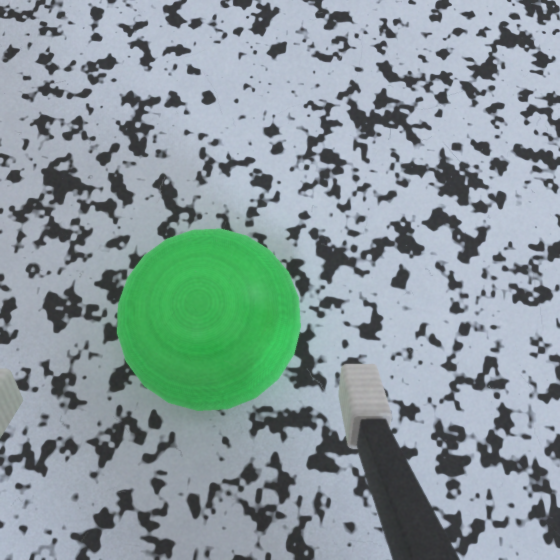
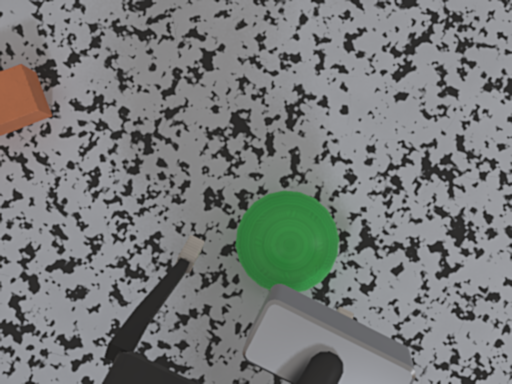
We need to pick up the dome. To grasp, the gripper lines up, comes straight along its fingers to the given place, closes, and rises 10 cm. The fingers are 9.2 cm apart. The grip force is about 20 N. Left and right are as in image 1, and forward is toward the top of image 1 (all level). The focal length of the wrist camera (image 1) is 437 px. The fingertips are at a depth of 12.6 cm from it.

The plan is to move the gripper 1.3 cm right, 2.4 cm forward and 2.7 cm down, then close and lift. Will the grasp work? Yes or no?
Yes

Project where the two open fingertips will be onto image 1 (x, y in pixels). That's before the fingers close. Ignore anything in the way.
(106, 314) and (361, 311)
